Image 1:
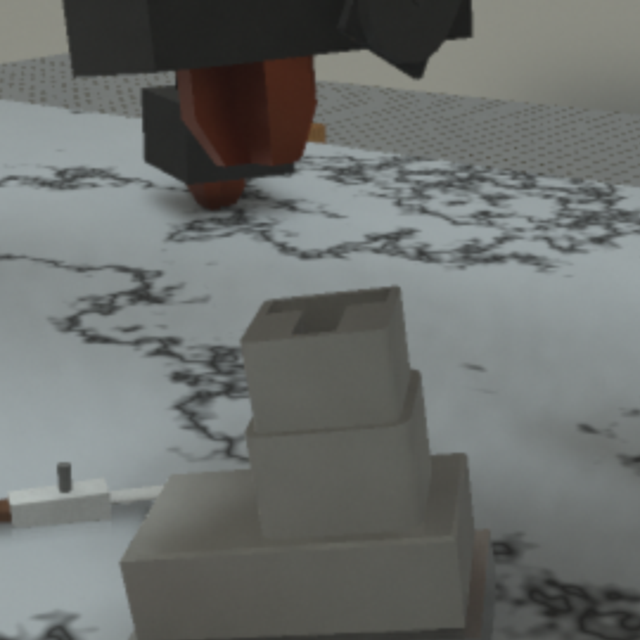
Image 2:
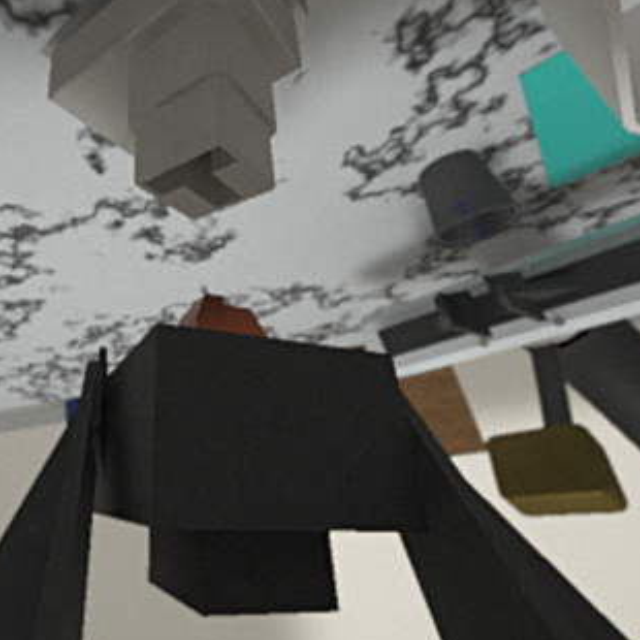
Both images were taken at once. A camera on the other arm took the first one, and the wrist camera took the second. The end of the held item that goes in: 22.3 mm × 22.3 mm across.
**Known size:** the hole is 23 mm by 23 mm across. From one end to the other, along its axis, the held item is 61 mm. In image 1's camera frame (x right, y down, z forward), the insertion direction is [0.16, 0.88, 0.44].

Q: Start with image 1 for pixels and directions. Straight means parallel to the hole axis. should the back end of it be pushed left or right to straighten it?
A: left
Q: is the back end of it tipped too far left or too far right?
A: right
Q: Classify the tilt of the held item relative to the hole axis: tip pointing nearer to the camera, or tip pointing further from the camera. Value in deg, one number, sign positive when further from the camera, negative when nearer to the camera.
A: -5
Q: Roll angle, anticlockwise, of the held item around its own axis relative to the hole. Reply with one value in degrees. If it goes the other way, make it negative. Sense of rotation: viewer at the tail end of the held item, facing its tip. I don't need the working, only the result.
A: 33
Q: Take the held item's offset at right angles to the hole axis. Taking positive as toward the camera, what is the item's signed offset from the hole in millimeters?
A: +8.5 mm
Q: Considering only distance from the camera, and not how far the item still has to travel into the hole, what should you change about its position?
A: Move it farther from the camera
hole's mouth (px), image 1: (322, 313)
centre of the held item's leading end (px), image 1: (270, 162)
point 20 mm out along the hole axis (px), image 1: (307, 204)
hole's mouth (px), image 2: (205, 185)
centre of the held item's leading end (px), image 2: (220, 307)
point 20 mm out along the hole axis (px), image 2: (209, 257)
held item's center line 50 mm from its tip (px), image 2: (229, 532)
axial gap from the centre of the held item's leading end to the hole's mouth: 29.8 mm
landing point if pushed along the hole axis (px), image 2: (214, 204)
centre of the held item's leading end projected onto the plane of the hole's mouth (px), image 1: (295, 331)
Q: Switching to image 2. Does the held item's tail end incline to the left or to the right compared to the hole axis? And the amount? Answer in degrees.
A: left, 1°
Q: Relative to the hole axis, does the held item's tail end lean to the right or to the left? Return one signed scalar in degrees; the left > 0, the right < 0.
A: 1
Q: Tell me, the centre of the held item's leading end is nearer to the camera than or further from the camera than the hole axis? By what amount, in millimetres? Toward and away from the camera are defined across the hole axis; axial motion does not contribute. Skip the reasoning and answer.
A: further, 9.8 mm
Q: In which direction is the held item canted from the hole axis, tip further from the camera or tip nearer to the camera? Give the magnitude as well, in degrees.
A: further, 6°
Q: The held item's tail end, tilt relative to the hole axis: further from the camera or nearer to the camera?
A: nearer
